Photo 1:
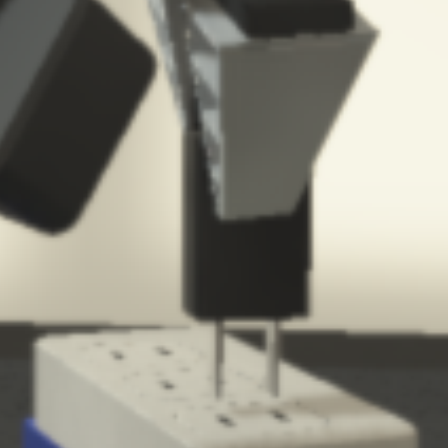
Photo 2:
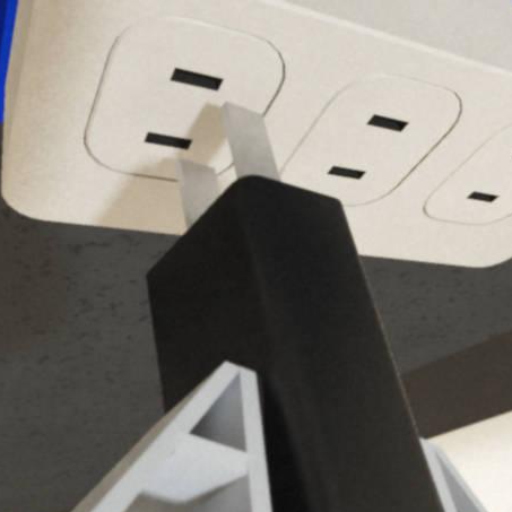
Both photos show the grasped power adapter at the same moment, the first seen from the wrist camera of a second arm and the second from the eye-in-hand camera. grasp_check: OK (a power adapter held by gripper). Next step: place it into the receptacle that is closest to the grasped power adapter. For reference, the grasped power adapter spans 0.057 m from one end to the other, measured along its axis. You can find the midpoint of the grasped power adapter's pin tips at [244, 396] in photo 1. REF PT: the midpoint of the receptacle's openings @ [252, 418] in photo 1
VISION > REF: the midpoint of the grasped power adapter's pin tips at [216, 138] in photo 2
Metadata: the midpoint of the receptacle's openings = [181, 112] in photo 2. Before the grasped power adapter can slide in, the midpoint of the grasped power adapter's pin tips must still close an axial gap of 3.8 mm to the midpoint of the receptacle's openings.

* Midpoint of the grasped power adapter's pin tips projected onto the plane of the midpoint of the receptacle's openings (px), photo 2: [213, 119]

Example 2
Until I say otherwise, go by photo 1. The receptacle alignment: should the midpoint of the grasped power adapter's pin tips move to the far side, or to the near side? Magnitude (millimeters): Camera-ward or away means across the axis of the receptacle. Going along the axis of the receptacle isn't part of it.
Near side, 4.6 mm

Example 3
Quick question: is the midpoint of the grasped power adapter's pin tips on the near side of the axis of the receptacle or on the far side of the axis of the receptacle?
Far side

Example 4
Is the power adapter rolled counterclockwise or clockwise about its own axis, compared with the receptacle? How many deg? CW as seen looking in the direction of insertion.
Clockwise, 11 degrees
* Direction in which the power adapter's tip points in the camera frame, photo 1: [-0.01, 0.98, 0.18]
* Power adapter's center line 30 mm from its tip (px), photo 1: [245, 259]
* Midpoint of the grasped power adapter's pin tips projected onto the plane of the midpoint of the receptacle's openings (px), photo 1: [243, 412]

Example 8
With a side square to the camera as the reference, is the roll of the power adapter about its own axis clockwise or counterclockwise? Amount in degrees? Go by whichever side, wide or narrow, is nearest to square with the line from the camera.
Hard to tell from this view: somewhere between 9 degrees counterclockwise and 40 degrees counterclockwise. I'd look again from closer, or from another side.
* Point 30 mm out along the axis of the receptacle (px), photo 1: [257, 281]
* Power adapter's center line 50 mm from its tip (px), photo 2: [295, 485]

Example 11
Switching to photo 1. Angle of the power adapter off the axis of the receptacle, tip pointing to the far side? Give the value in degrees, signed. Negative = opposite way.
-2
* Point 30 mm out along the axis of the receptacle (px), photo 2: [209, 290]
